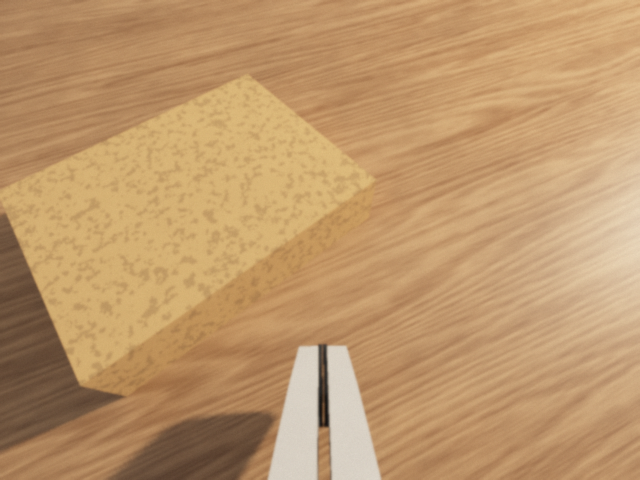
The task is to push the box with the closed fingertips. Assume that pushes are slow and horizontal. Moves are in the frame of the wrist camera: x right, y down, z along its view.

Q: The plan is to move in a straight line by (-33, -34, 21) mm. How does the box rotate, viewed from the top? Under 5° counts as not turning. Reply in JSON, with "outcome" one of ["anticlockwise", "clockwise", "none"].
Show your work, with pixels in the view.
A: The push goes from (322, 358) to (230, 246).
In the view, it goes mostly up.
The center of mass is at (198, 205). Projected to the push's height, it's at (196, 201).
The push's line passes through the center of mass.
Pushing up, through the center of mass, slides it with almost no turn.
Answer: {"outcome": "none"}

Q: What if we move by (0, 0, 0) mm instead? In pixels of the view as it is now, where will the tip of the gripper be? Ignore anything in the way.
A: (322, 359)
